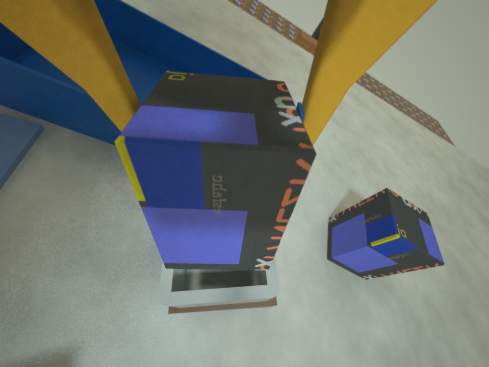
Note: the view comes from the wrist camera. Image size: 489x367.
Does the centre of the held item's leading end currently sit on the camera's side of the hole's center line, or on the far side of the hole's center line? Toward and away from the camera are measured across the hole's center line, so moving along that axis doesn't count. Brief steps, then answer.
Leading end at (221, 227), hole at (219, 240)
Gap along the axis ≈ 10.1 mm
Pushed straight in, it lands at (222, 233)
Its miss has a component of 6.8 px away from the camera
Scale that way ≈ 1.64 px/mm
Offset = 6.8 / 1.64 = 4.1 mm
=> Far side
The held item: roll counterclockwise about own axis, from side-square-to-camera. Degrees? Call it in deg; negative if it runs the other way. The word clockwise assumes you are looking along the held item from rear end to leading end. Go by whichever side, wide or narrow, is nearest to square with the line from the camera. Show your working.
Across its leading end, its midline runs from (178, 225) to (262, 228)
Square to the camera, that would run from (178, 227) to (261, 227)
So it's rolled about 2° clockwise
=> -2
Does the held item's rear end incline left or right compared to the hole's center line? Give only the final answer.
Right
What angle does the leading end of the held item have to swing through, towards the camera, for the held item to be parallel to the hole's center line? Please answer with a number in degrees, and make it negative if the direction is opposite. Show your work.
Leading end at (221, 227)
50 mm back along its center line: (222, 155)
If it were straight, that would be at (211, 177)
The difference has a component of 21.4 px away from the camera
At about 2.14 px/mm, that's 21.4 / 2.14 = 10.0 mm
Its rear end leans asin(10.0 / 50) = 12° that way, so its leading end points towards the camera
=> -12
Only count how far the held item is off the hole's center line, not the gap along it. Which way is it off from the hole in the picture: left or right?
Right
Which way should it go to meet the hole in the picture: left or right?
Left
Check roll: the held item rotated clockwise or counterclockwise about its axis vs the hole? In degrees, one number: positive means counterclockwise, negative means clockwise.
-3
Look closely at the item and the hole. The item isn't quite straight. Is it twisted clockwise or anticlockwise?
clockwise
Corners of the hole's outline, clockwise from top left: (180, 204), (257, 200), (267, 284), (171, 291)
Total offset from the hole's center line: 4.8 mm
